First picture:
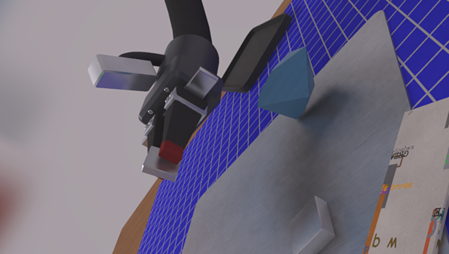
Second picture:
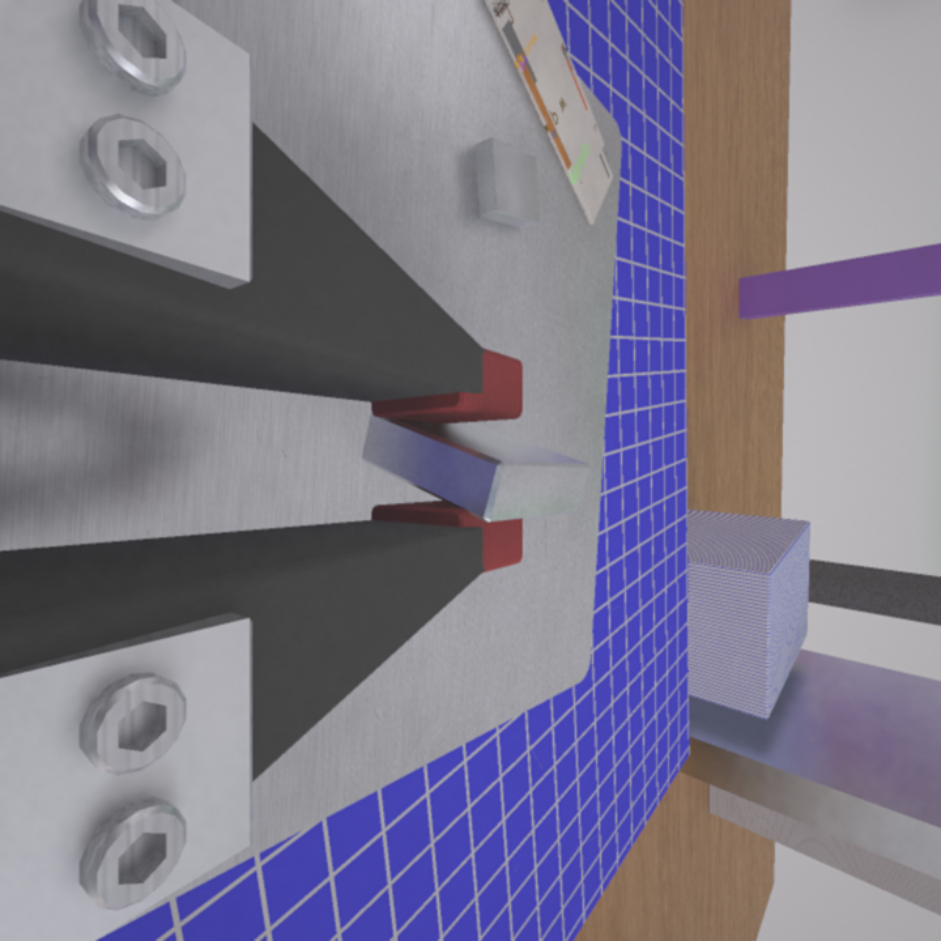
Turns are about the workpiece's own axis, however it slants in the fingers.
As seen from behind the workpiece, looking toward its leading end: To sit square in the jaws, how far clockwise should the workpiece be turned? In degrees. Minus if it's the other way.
-18

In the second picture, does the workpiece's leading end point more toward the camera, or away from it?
Away

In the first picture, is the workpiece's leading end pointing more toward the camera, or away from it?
Toward

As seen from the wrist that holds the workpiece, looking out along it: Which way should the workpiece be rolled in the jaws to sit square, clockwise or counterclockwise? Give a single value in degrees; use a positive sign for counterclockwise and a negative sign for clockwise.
18

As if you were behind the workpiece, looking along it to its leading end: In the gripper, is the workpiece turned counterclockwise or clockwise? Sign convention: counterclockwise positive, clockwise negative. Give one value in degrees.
-18

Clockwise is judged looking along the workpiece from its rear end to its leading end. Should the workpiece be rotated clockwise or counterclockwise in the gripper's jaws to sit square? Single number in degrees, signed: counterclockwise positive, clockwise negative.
18
